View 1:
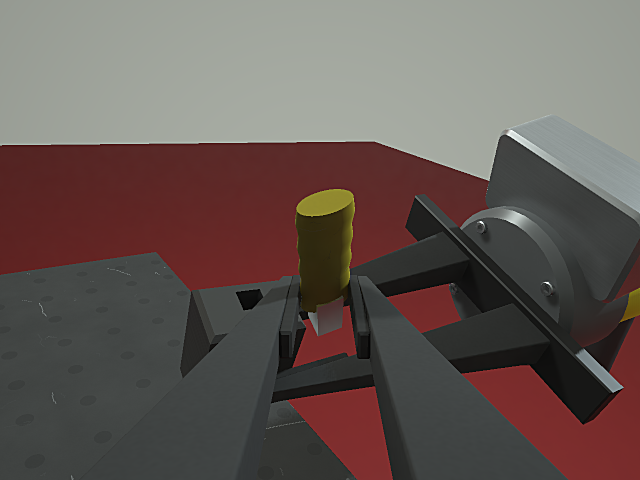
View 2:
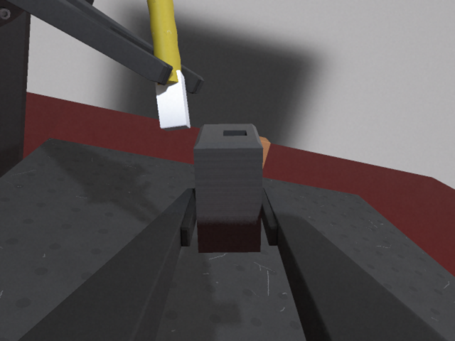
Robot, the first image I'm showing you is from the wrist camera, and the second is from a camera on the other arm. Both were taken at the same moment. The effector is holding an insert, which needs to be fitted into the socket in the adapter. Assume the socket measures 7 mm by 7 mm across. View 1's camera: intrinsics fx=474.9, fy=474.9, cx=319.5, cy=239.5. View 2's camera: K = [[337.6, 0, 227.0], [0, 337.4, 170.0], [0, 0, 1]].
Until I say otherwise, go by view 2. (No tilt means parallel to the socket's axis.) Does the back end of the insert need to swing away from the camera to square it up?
No

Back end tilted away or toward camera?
away

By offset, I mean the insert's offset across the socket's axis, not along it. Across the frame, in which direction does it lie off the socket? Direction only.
left

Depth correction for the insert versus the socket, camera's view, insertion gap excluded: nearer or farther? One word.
farther

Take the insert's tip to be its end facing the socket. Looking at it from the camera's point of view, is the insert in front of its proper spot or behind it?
front

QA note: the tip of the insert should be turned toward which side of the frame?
Left

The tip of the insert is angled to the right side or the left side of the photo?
It is angled to the right side.

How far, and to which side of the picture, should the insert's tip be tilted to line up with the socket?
5° to the left
